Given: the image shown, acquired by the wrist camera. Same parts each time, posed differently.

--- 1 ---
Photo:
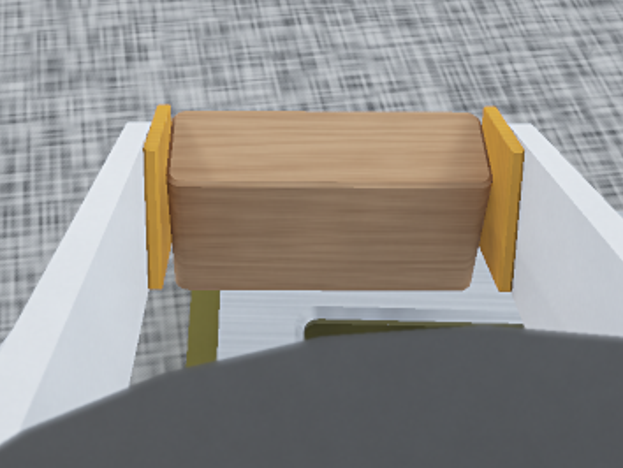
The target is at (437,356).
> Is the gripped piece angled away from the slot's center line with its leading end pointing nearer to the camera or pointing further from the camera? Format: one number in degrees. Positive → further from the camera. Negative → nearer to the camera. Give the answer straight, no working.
-2.2

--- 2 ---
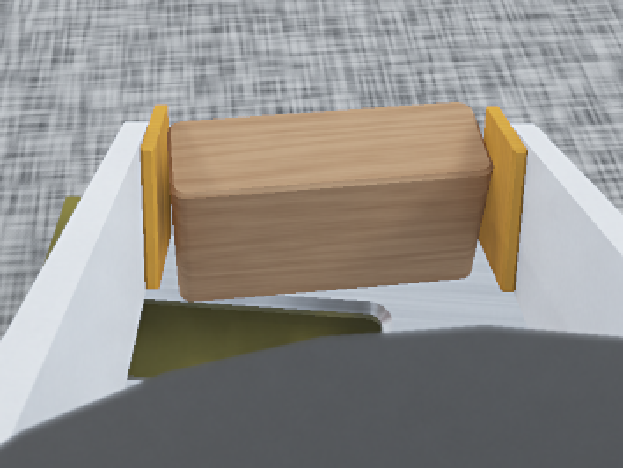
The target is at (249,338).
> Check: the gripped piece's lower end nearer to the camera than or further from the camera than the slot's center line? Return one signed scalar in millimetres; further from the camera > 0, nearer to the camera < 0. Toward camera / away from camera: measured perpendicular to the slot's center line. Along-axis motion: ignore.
-2
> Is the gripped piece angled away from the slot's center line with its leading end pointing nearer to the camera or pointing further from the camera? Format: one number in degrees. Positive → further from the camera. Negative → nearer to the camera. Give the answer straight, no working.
0.0
